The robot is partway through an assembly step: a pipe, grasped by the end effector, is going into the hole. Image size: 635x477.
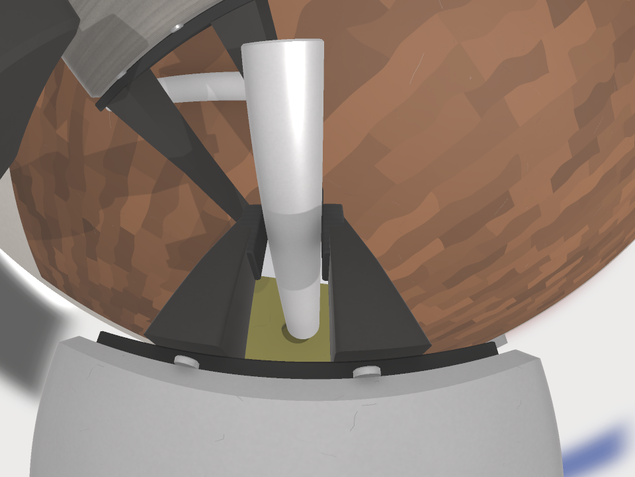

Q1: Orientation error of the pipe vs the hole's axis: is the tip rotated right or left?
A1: right
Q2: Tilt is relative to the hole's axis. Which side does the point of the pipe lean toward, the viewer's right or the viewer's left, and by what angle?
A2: The viewer's right, 11°
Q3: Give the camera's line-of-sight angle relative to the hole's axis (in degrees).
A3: 25°
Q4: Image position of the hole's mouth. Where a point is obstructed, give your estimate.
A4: (296, 329)
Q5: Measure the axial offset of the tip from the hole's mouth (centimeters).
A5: 1.53 cm
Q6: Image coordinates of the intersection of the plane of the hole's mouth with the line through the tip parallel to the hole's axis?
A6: (299, 333)
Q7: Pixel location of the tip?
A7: (302, 324)
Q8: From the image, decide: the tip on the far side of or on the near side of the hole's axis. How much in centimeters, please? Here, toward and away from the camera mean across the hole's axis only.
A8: near side, 0.24 cm
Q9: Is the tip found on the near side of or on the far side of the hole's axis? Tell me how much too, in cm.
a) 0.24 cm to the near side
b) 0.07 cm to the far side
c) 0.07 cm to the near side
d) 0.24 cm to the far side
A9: a
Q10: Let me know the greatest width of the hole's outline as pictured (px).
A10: 31 px
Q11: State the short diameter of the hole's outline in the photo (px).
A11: 27 px
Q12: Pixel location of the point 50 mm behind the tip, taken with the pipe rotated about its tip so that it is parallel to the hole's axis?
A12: (320, 276)
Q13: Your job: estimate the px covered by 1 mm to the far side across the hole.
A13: 1.4
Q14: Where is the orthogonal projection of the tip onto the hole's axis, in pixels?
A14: (300, 319)
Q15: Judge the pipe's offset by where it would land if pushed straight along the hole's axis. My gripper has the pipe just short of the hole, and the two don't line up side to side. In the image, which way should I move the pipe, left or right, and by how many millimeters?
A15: Left, 2.6 mm
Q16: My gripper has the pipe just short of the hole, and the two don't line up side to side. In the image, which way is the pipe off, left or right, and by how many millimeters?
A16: Right, 2.6 mm
